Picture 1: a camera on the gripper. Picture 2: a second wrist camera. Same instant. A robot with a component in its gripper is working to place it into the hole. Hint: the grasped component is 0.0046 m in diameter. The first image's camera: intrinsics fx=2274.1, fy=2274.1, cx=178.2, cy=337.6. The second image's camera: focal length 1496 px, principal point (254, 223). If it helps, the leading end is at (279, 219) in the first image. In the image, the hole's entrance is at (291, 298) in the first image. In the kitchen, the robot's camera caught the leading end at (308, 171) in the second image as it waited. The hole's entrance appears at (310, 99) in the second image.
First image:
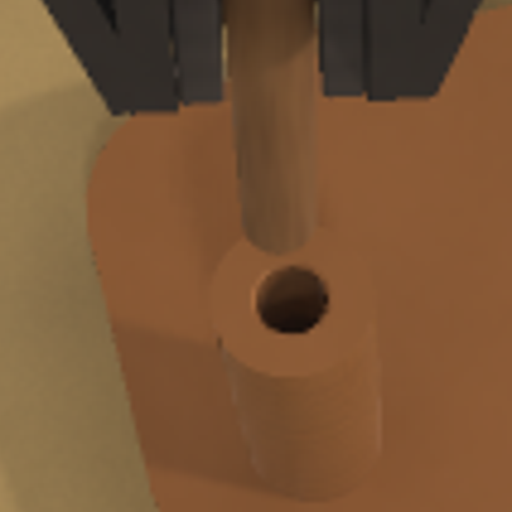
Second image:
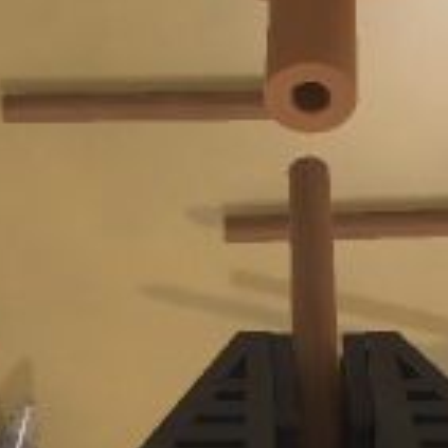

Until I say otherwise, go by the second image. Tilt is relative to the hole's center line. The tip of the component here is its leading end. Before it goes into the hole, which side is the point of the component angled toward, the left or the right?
It's angled toward the left.
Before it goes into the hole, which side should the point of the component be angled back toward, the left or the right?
It should be angled back toward the right.
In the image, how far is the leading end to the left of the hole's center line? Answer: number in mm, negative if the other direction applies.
0.0
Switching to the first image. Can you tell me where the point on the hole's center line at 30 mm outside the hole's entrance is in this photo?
(261, 121)
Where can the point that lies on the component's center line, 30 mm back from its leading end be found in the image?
(268, 4)
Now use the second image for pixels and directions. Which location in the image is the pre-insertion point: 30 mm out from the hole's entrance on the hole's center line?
(306, 285)
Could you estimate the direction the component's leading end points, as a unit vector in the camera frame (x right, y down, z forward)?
[0.00, -0.72, 0.69]
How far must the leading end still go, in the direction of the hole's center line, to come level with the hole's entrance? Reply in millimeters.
13.2 mm
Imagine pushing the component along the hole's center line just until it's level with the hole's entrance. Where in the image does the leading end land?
(310, 95)
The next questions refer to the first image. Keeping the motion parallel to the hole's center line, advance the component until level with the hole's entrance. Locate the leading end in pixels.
(290, 289)
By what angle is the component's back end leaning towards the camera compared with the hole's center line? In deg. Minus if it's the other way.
+1
